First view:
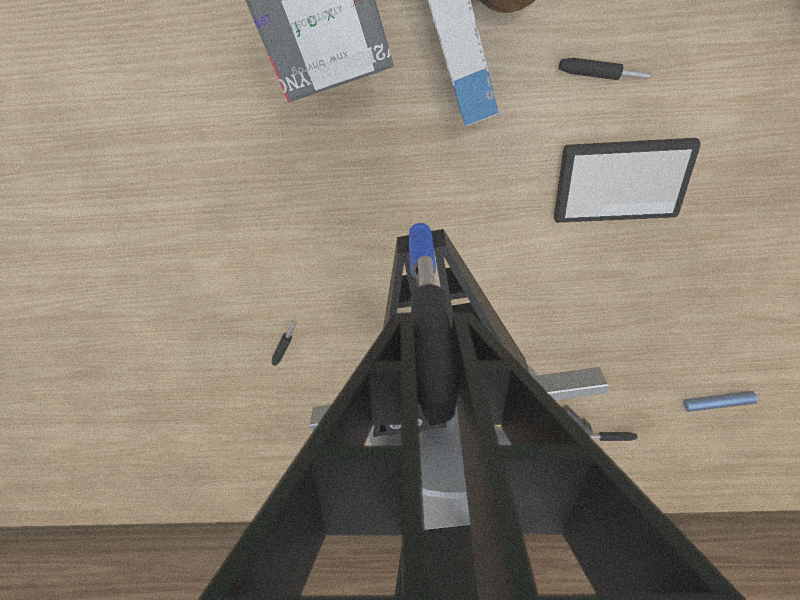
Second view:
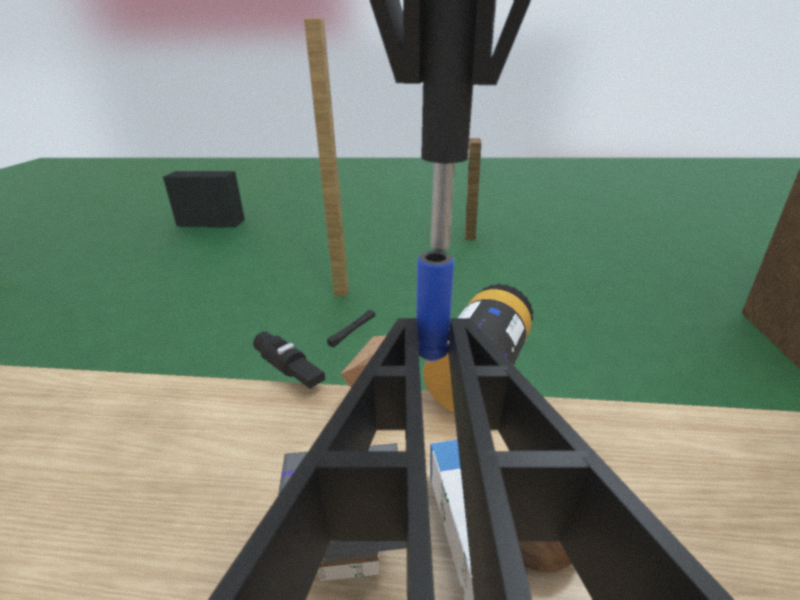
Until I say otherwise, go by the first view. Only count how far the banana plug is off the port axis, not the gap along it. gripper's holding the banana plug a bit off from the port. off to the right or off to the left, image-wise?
to the right

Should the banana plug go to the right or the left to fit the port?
It should go to the left.

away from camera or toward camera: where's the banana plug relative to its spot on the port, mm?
toward camera, 3.3 mm

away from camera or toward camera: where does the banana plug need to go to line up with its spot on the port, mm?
away from camera, 3.3 mm
